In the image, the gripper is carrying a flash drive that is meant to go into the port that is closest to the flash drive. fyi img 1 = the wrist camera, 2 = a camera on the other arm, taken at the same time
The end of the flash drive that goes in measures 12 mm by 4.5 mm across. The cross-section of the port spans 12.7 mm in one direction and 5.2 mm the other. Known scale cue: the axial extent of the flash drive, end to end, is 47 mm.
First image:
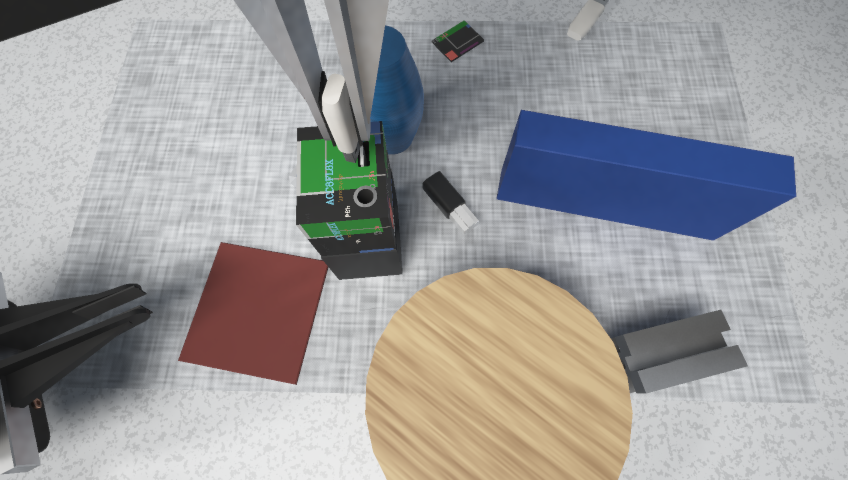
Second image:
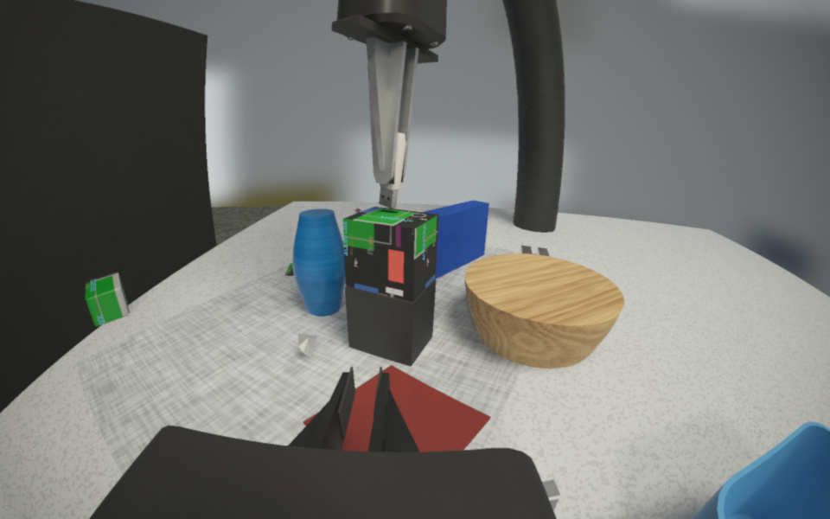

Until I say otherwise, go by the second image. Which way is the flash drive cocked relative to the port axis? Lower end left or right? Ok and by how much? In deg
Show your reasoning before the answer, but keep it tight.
Lower end at (387,205)
10 mm back along its center line: (389,190)
If it were straight, that would be at (387,190)
The difference has a component of 1.7 px right
At about 1.58 px/mm, that's 1.7 / 1.58 = 1.1 mm
Its upper end leans asin(1.1 / 10) = 6° that way, so its lower end points left
Answer: Left, 6°
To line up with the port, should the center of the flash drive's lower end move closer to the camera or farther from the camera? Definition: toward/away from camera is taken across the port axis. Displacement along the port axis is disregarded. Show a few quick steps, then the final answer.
The second image: lower end at (387,205), port at (389,211)
The first image: lower end at (354,149), port at (363,153)
Let g be the gap along the axis, d the offset away from the second image's camera, and s the offset to the right in the second image
s ≈ -1.3 mm
In the second image it looks 3.6 mm out along the axis: 0.97 g + 0.23 d = 3.6
In the first image it looks -3.2 mm across the axis (right is positive): 0.96 d + 0.28 s = -3.2
Solving: g = 4.4 mm, d = -3.0 mm
Answer: Farther
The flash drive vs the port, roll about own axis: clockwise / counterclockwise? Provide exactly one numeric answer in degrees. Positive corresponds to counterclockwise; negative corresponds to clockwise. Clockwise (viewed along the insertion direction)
-19
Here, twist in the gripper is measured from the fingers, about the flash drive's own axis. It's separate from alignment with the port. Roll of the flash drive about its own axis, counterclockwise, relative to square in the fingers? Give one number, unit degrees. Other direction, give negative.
-14
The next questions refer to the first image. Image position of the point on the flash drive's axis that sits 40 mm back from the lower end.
(337,100)
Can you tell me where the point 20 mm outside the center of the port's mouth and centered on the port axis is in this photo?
(356,128)
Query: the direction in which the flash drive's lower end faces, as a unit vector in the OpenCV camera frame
[-0.01, 0.22, 0.98]
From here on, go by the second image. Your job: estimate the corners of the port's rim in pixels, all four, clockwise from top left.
(378,211), (382,209), (399,211), (396,213)
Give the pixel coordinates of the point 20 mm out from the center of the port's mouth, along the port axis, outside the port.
(389,181)
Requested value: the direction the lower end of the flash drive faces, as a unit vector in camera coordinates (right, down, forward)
[-0.14, 0.91, 0.39]
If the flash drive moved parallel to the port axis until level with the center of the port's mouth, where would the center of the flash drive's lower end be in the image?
(387,212)
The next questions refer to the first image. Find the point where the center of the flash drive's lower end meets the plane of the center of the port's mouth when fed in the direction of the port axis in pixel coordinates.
(356,154)
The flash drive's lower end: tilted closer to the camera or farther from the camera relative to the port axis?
Farther
